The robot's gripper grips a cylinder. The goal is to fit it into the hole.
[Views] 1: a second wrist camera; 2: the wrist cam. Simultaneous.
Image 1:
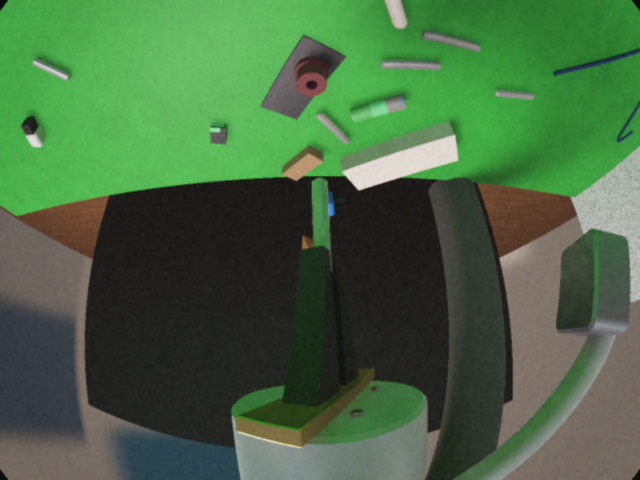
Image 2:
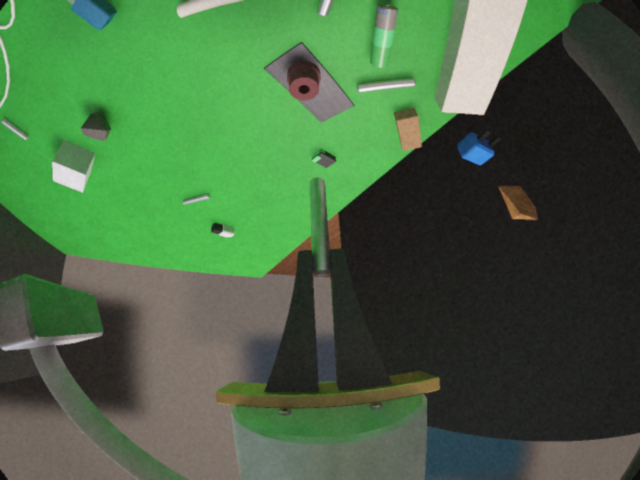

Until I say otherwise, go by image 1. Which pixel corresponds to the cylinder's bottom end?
[319, 180]

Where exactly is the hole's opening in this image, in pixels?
[311, 85]

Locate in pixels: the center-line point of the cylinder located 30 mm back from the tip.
[321, 232]

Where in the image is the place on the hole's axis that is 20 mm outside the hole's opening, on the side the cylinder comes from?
[312, 100]

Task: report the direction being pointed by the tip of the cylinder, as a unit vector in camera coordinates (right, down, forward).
[-0.04, -0.94, 0.35]

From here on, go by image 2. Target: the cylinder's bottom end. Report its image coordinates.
[316, 180]

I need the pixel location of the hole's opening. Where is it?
[304, 89]

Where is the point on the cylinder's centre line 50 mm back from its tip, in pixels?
[322, 273]

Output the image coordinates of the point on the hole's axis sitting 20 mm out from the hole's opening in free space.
[304, 105]

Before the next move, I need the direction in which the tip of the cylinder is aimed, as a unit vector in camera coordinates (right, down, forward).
[-0.05, -0.94, 0.34]

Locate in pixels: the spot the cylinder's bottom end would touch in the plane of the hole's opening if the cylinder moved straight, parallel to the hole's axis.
[311, 89]

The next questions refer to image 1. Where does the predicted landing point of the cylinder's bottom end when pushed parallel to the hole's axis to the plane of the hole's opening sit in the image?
[314, 90]

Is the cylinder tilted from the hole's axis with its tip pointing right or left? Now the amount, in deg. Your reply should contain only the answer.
Right, 1 deg

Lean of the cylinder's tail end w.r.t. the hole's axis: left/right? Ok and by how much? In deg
Left, 1 deg

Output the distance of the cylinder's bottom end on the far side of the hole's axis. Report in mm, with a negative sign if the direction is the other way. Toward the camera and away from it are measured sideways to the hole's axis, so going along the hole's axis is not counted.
6

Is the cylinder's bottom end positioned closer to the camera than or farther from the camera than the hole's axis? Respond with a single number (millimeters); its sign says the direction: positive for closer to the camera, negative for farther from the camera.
-6

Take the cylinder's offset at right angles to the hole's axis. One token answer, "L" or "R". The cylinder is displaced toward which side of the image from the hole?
R

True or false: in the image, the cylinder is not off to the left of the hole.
True
